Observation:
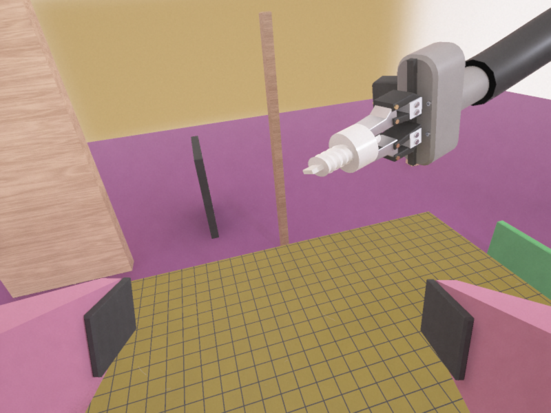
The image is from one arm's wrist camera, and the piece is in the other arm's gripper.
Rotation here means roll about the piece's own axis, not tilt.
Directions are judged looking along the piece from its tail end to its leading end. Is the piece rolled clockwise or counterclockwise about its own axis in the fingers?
Clockwise
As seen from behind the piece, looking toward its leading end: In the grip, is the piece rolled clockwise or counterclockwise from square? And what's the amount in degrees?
22° clockwise
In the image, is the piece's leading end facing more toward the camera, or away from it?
Toward
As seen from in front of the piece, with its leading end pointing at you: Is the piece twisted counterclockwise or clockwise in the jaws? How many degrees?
22° counterclockwise
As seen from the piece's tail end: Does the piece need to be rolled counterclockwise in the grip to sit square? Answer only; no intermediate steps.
Yes
